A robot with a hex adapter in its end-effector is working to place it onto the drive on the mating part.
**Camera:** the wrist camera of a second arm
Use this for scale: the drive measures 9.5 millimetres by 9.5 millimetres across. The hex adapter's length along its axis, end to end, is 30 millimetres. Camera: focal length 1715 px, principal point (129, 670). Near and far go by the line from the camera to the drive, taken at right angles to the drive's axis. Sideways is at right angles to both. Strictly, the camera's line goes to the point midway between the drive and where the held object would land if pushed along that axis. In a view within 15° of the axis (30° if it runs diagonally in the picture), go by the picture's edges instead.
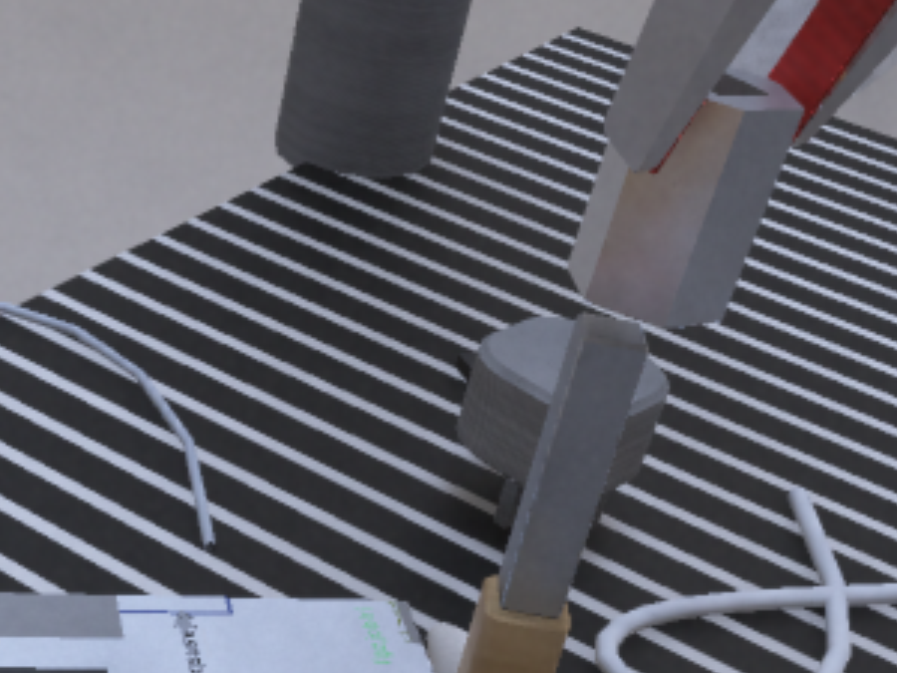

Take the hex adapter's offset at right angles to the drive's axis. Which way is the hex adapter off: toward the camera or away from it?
Away from the camera, 3.1 mm.
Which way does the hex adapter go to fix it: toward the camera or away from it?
Toward the camera, 3.1 mm.
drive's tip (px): (613, 328)
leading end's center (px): (642, 295)
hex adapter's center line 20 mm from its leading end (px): (691, 158)
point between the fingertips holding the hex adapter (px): (701, 141)
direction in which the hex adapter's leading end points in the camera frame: [-0.16, 0.80, 0.58]
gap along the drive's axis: 4.5 mm
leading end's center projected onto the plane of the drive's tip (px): (632, 325)
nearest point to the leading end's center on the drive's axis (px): (623, 299)
